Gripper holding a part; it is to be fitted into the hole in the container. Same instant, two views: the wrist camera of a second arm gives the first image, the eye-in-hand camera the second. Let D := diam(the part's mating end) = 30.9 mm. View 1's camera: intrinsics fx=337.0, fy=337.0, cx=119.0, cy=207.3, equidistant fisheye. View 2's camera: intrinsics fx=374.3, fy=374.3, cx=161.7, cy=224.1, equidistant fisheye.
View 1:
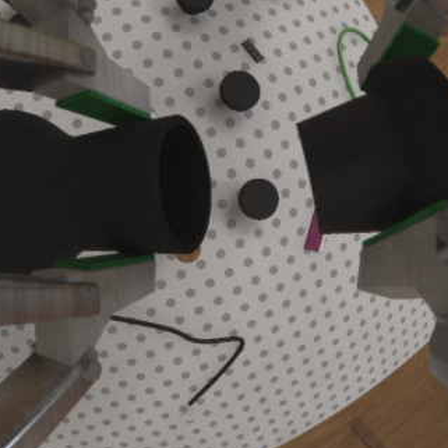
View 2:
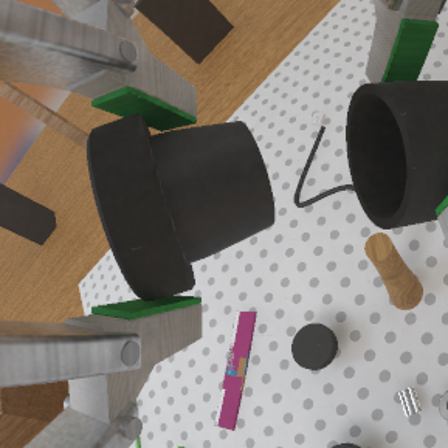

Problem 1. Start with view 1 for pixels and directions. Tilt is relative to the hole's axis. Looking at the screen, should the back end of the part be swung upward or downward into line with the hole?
downward

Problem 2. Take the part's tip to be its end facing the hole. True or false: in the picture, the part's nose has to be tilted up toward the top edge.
True

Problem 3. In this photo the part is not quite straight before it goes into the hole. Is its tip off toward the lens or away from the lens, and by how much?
Toward the lens, 3.2°

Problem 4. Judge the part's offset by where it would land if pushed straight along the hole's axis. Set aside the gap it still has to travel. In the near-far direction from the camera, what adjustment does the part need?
Move it nearer the camera.

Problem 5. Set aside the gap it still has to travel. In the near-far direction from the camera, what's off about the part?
It's too far from the camera.

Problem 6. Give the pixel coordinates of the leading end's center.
(309, 178)

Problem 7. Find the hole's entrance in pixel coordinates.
(187, 183)

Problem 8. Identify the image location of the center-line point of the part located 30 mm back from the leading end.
(424, 152)

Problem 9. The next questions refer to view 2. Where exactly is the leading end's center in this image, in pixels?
(255, 173)

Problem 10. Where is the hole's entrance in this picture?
(374, 156)

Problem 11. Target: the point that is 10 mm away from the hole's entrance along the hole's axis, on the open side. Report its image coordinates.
(338, 161)

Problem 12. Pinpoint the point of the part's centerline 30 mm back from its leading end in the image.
(134, 210)

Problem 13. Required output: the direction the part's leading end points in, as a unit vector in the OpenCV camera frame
[0.95, -0.29, -0.08]

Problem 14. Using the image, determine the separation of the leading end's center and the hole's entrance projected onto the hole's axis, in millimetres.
30.8 mm

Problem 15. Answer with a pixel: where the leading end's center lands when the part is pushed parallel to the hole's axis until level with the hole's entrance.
(371, 157)

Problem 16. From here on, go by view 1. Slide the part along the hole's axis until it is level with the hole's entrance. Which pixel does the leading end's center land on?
(190, 187)
